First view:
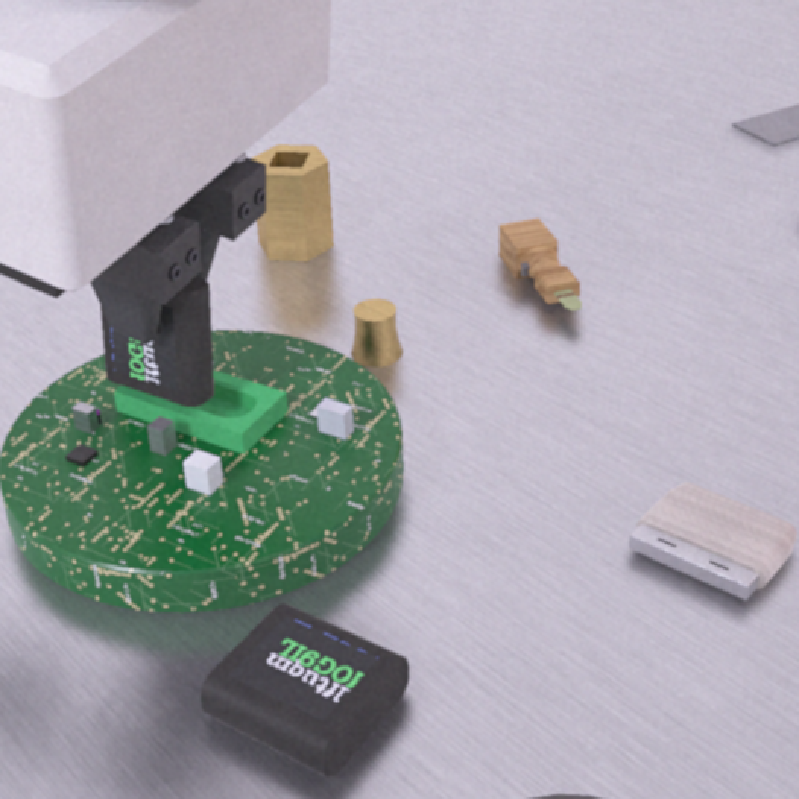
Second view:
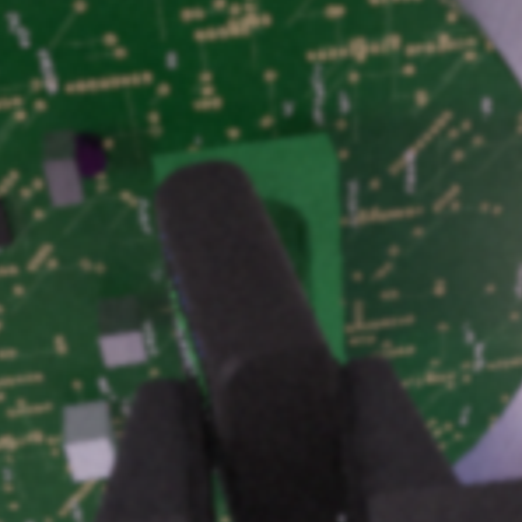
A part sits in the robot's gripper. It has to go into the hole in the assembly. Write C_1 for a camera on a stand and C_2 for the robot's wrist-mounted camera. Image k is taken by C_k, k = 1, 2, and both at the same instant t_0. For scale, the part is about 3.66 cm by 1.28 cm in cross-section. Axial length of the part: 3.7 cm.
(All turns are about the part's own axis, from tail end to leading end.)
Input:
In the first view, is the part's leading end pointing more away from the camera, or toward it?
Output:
Away
